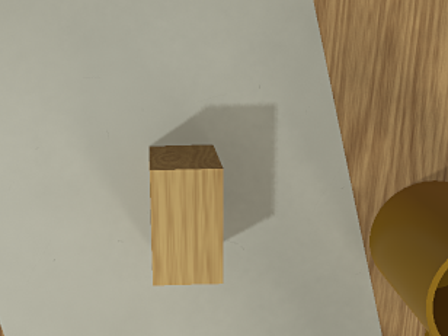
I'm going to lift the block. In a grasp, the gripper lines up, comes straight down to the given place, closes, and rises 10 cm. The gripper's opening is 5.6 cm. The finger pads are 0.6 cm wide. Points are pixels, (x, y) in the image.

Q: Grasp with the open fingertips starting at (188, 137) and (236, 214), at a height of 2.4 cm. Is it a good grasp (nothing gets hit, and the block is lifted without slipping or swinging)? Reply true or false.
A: false
